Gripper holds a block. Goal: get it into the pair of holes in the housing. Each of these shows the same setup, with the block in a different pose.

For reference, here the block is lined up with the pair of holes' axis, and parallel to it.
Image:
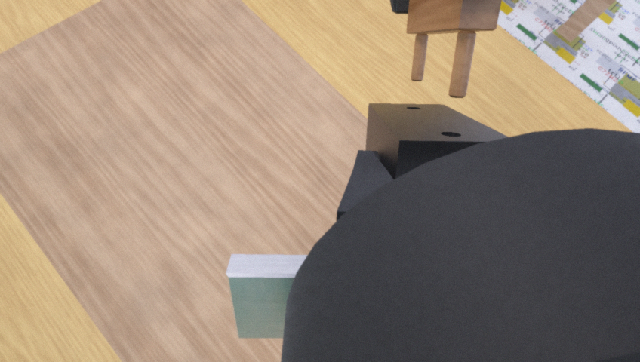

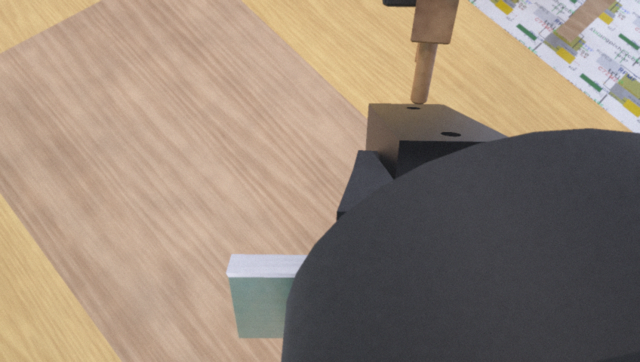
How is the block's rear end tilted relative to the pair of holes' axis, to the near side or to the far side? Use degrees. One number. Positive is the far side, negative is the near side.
-11

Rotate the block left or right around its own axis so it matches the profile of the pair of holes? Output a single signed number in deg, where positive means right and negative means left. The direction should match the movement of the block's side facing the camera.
15

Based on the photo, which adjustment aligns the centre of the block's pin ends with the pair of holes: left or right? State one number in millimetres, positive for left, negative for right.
-4

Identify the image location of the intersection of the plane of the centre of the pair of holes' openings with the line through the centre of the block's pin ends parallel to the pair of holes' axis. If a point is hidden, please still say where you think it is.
x=414, y=118

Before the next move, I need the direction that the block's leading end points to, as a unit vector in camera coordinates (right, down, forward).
[-0.02, 0.83, 0.56]

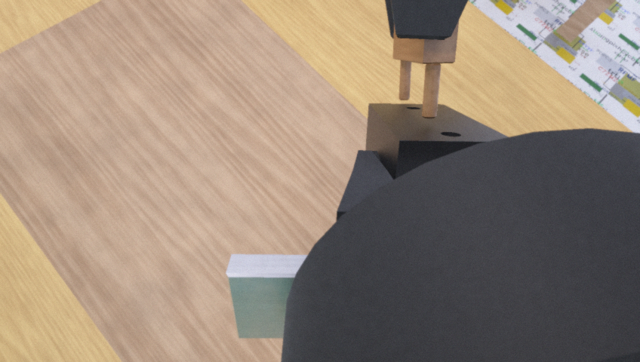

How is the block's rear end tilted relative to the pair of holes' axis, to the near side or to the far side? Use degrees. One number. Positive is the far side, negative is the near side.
0

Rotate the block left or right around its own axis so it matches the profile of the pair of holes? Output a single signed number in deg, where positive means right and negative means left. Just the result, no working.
2

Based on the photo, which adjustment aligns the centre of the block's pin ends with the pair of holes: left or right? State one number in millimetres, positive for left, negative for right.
-5

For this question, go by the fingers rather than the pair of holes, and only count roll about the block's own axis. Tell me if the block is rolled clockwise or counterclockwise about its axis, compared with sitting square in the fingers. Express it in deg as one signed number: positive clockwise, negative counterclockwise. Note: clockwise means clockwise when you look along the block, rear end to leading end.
-8

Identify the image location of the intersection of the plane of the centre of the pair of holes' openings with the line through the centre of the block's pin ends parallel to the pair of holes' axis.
x=414, y=111

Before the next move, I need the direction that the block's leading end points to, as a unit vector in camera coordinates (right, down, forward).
[0.03, 0.93, 0.36]

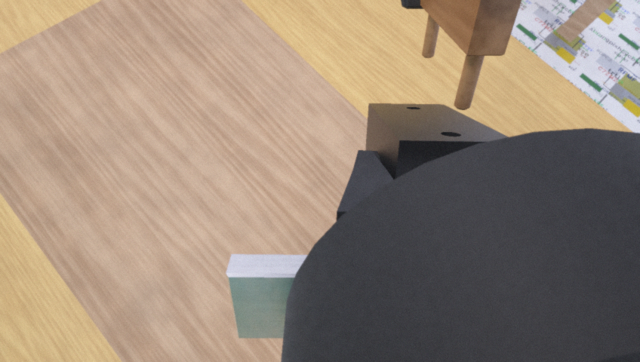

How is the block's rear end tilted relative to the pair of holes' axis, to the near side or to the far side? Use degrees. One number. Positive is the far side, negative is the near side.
-17

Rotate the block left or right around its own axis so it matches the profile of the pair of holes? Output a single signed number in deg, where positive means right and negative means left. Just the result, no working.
1

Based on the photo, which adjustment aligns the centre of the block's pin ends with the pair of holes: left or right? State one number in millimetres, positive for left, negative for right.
2

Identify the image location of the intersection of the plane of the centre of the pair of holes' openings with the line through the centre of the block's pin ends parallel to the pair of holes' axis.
x=436, y=117

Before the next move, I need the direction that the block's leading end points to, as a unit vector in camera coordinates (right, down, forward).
[0.02, 0.78, 0.63]

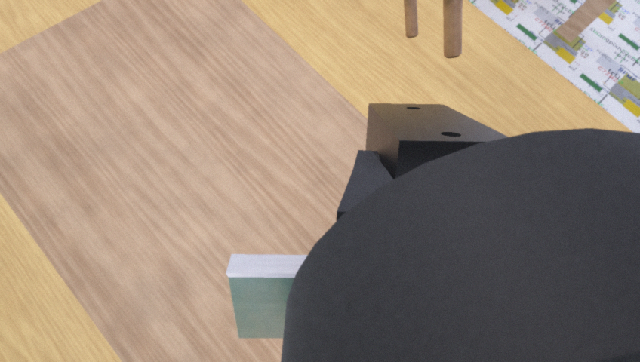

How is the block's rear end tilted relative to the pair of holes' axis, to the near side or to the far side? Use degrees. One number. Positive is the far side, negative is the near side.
-11

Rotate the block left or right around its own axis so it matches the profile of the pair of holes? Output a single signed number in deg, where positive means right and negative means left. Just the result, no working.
-1

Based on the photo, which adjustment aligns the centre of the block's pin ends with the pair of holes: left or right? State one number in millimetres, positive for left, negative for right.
-3

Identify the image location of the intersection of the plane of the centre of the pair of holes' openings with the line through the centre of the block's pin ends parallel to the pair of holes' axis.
x=420, y=117

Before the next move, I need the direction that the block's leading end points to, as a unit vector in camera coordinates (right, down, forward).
[0.18, 0.85, 0.49]

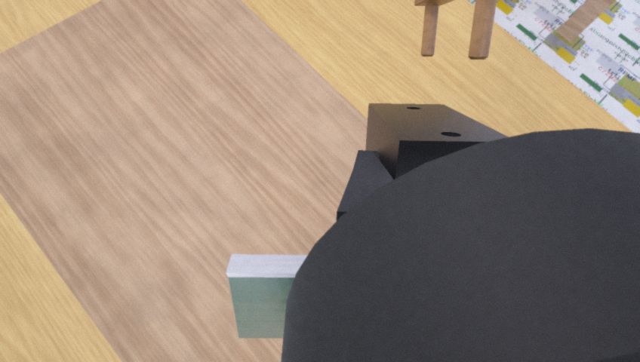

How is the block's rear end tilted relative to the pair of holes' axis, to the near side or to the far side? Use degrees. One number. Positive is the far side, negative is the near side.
1

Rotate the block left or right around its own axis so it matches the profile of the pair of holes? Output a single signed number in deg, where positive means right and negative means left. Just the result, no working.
0

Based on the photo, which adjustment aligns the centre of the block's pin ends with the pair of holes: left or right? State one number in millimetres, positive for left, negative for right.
3

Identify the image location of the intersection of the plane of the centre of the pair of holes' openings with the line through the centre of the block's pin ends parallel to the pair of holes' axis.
x=438, y=123

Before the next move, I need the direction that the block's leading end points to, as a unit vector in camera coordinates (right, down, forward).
[0.01, 0.94, 0.35]

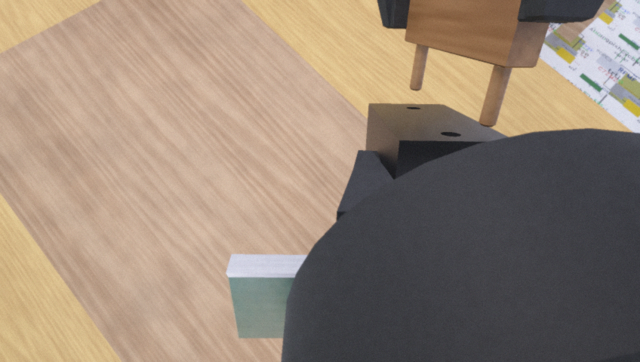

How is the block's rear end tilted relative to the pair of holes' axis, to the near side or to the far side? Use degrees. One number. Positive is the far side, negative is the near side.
-5

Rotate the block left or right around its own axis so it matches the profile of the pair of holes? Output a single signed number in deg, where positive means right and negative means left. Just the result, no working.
-15

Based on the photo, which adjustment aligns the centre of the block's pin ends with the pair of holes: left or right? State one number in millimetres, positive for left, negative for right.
4

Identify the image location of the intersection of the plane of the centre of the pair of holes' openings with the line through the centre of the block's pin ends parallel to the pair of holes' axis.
x=443, y=119

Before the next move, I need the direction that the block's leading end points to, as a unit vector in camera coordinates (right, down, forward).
[-0.04, 0.88, 0.47]

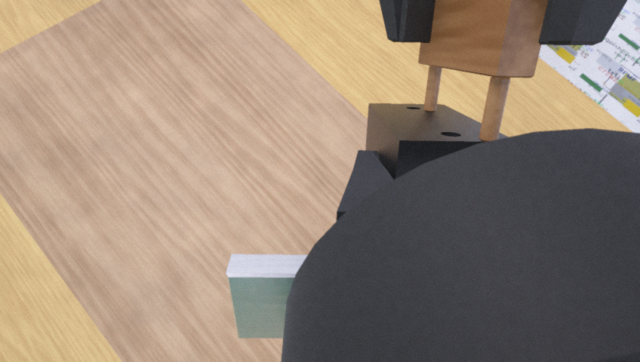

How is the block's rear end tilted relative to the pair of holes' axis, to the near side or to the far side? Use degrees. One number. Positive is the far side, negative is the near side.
0

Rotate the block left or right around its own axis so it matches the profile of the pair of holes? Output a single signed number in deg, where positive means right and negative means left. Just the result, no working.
-4

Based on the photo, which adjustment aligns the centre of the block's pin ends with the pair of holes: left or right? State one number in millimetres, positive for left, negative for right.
7

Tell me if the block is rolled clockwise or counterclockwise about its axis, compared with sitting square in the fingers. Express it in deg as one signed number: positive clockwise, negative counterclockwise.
27

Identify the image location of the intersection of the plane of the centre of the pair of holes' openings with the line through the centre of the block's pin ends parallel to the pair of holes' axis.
x=453, y=124

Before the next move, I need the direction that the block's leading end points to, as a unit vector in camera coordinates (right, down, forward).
[-0.02, 0.93, 0.37]
